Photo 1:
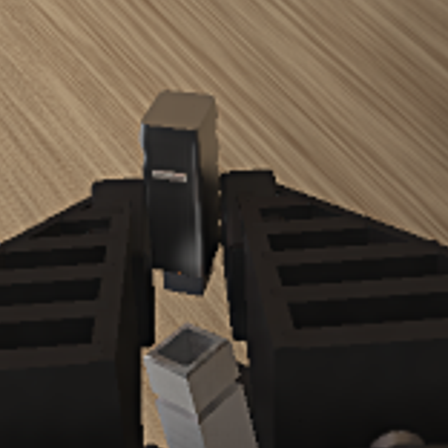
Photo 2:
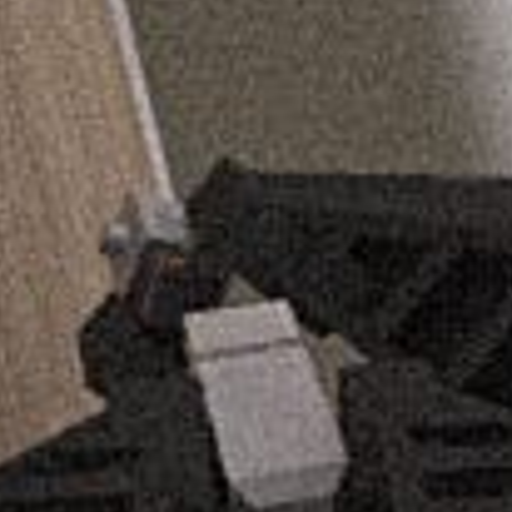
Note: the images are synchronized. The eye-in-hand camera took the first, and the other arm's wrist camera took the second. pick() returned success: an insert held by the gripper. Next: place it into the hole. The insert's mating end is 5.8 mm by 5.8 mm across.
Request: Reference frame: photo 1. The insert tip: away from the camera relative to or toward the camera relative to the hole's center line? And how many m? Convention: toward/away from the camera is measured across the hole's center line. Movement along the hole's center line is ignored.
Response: 0.0021 m away

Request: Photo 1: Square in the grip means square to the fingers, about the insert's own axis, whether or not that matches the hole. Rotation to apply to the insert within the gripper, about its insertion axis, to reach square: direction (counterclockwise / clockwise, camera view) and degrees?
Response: counterclockwise, 19°

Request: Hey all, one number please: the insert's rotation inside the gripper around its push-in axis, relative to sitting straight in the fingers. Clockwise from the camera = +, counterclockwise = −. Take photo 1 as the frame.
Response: 19°

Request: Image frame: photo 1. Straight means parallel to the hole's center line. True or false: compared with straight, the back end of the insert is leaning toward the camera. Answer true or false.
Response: true

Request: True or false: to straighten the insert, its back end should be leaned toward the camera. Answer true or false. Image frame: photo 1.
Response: false

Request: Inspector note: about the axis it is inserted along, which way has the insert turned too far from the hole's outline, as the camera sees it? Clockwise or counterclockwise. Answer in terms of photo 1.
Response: counterclockwise

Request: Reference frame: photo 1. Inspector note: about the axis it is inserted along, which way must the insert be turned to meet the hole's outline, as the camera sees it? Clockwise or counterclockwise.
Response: clockwise
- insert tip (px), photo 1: [189, 280]
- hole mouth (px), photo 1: [186, 346]
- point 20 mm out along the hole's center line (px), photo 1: [154, 225]
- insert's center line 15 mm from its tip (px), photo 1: [183, 194]
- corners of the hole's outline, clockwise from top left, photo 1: [155, 352], [186, 327], [217, 340], [186, 367]
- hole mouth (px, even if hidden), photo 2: [238, 349]
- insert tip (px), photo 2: [185, 304]
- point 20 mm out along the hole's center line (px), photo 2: [205, 244]
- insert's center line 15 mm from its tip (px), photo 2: [167, 261]
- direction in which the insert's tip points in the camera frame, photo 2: [0.18, 0.22, -0.96]
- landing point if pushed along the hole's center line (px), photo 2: [199, 354]
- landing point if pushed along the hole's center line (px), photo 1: [202, 332]
